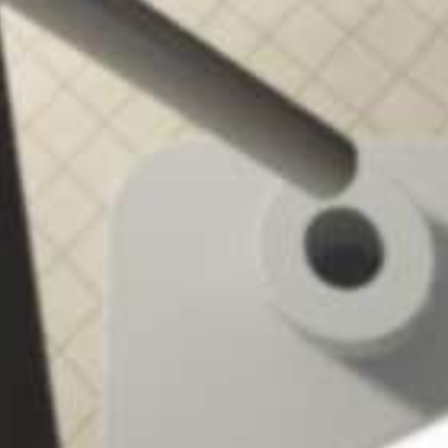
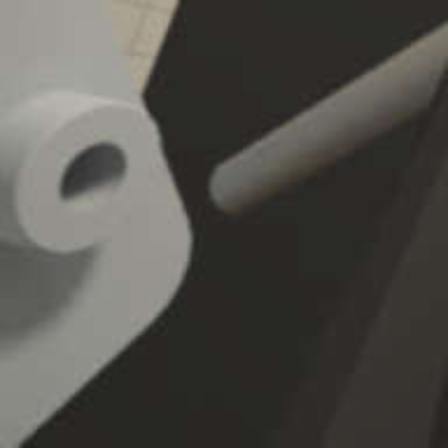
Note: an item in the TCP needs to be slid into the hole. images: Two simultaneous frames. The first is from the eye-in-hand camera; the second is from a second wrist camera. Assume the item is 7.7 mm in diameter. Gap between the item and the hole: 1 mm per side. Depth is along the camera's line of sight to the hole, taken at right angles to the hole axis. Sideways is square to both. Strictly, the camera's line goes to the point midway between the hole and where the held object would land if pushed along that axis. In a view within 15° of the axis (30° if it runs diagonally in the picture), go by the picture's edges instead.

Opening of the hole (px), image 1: [343, 247]
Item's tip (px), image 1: [328, 165]
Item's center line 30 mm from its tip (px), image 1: [138, 43]
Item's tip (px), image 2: [237, 187]
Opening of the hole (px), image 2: [94, 176]
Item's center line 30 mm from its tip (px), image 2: [383, 97]
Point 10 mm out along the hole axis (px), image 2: [147, 189]
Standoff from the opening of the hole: 0.0226 m
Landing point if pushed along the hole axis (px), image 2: [116, 158]
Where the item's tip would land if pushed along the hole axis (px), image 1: [338, 217]
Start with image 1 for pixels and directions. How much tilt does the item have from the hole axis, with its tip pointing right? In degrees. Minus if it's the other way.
32
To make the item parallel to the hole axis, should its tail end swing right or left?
Right
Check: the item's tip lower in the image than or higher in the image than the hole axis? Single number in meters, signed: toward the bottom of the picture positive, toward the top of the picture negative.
-0.0035
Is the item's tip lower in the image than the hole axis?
No
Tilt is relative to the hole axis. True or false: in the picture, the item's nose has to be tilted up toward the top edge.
True
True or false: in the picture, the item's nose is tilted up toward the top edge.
False
